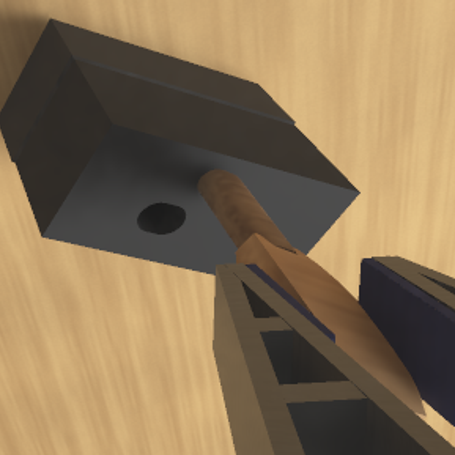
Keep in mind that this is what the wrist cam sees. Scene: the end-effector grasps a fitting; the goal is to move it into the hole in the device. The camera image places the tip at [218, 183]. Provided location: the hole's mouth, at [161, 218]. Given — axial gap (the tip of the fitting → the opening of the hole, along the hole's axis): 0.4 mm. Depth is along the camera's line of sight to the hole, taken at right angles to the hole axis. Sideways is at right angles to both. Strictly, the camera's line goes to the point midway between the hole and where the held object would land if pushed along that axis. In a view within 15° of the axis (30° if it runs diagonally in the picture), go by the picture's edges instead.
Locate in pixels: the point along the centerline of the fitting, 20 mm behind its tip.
[268, 253]
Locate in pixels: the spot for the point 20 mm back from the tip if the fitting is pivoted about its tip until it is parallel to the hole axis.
[268, 253]
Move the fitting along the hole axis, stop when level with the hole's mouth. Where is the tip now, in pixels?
[217, 182]
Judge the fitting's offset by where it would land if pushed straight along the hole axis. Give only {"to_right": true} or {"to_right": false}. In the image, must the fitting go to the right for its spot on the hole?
{"to_right": false}
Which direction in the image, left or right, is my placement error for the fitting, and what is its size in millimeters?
Right, 14 mm
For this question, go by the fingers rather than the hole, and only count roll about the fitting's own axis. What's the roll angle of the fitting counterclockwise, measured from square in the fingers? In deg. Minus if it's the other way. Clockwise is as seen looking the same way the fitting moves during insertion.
-29
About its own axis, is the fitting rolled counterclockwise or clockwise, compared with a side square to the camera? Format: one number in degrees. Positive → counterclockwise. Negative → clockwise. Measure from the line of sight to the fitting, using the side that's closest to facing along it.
25
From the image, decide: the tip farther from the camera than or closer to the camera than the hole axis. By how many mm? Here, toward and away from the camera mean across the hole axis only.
2 mm closer
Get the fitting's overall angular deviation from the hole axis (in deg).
0
